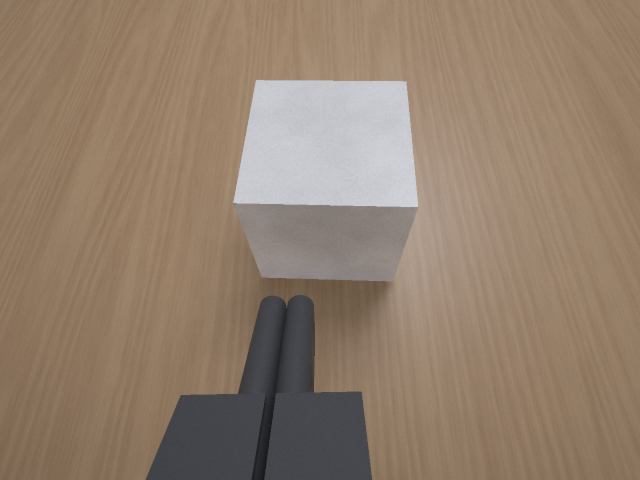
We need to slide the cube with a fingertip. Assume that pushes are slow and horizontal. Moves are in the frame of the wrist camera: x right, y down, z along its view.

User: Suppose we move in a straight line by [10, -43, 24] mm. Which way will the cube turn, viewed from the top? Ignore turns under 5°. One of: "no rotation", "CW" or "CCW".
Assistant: no rotation

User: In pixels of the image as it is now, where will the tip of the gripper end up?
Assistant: [320, 190]

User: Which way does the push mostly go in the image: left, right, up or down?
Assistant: up

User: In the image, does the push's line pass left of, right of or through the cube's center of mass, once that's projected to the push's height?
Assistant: Through it

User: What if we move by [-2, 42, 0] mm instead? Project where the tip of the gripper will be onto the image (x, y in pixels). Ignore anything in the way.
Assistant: [281, 449]

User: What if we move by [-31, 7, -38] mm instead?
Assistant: [135, 381]
